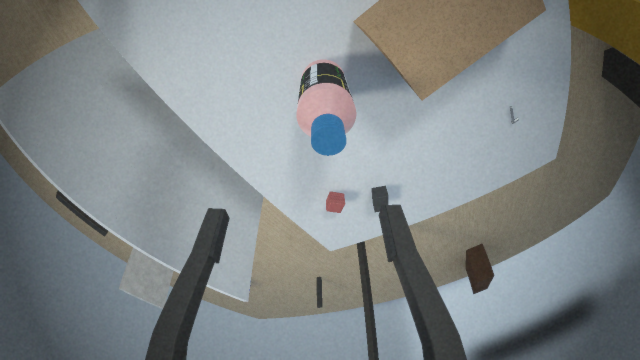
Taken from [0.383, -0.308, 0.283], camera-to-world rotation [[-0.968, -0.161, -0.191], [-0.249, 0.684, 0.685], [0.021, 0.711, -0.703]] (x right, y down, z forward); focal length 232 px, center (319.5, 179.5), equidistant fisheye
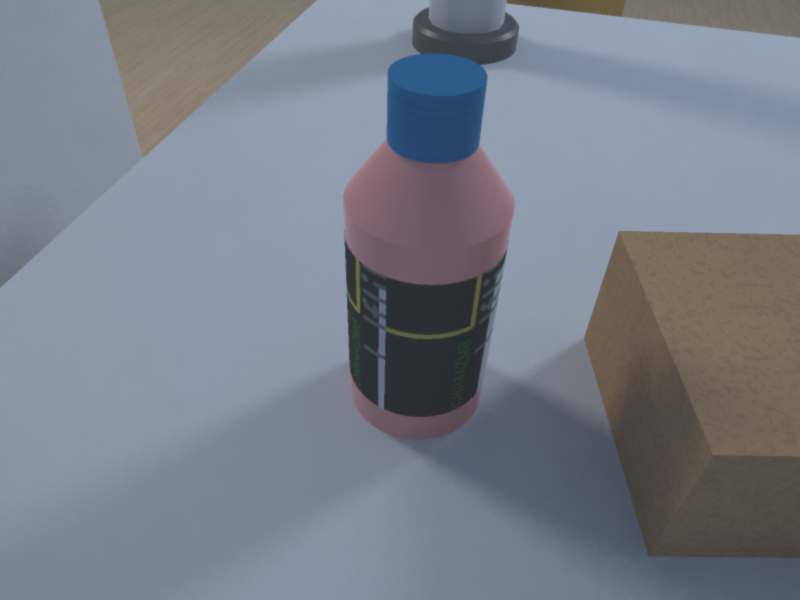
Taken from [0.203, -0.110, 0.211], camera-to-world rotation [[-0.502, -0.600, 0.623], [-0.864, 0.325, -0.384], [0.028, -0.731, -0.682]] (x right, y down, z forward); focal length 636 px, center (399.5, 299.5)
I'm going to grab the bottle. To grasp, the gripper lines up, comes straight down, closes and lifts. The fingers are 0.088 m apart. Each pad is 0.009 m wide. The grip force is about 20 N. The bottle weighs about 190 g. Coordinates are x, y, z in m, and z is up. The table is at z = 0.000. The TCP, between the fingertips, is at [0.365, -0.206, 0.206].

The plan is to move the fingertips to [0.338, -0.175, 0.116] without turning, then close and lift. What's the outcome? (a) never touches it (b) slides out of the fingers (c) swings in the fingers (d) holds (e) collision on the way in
a

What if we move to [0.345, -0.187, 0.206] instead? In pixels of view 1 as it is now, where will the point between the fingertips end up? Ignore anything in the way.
[327, 234]

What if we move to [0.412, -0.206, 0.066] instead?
[262, 91]

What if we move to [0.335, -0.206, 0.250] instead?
[361, 292]
